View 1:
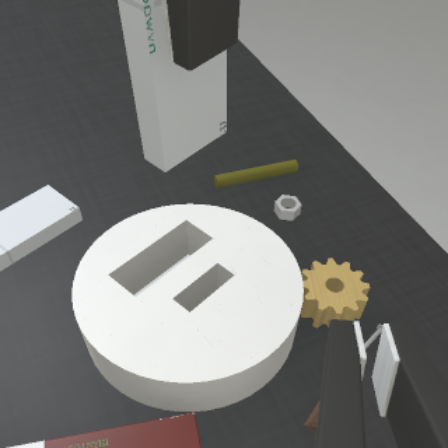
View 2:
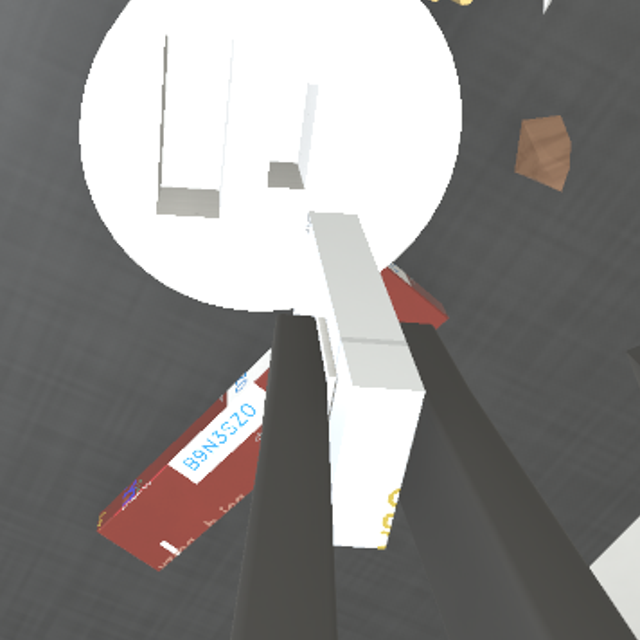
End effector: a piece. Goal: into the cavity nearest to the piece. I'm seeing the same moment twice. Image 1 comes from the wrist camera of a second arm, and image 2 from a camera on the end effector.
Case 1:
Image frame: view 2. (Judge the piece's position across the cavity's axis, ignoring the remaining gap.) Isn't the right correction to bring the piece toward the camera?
Yes

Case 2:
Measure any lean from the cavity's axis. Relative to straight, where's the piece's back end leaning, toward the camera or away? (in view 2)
It's leaning away from the camera.

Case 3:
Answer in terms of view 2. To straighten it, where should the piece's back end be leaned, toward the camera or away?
It should be leaned toward the camera.

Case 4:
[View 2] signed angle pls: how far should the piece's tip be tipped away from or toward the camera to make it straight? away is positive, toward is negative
+2°

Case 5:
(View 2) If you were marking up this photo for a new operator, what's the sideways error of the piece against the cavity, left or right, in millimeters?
Left, 2 mm
